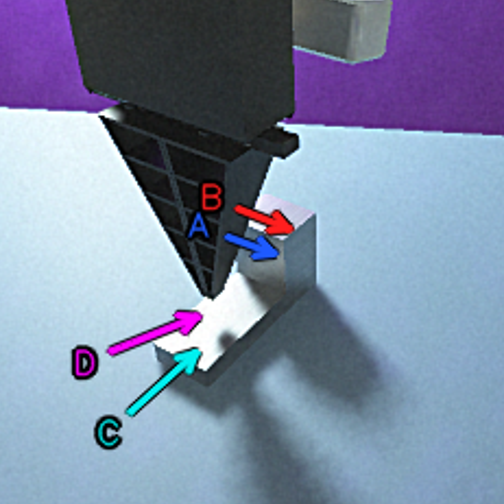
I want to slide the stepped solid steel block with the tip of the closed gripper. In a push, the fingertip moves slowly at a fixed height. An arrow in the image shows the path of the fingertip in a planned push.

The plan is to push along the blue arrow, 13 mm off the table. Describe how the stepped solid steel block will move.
It slides, and turns clockwise by about 25° (seen from above).
